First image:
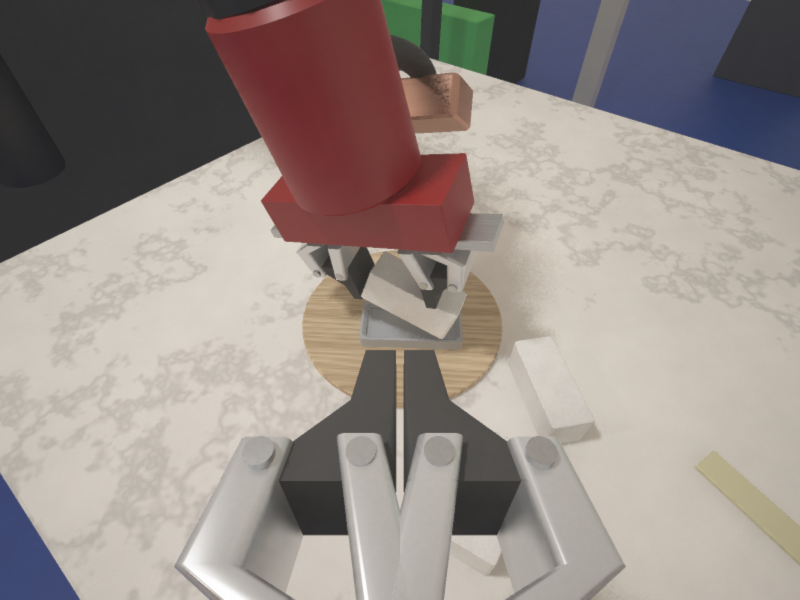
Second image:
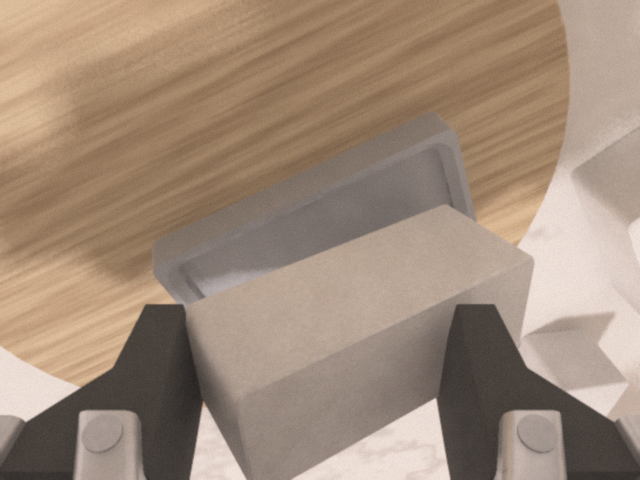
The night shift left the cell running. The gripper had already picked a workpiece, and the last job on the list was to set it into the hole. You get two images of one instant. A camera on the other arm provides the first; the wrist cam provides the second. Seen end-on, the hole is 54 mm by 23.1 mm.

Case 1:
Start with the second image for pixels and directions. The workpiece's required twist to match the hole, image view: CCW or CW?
CCW
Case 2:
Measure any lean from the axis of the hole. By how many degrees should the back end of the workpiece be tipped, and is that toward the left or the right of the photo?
17°, toward the left.
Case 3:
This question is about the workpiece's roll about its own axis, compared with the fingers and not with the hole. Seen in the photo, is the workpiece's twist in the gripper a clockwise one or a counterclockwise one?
It's a counterclockwise twist.
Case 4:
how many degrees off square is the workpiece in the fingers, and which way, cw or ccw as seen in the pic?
4° ccw
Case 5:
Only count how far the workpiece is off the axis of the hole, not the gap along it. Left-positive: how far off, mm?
2 mm
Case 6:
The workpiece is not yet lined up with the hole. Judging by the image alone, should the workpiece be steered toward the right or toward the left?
Toward the right
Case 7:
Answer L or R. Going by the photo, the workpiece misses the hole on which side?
L
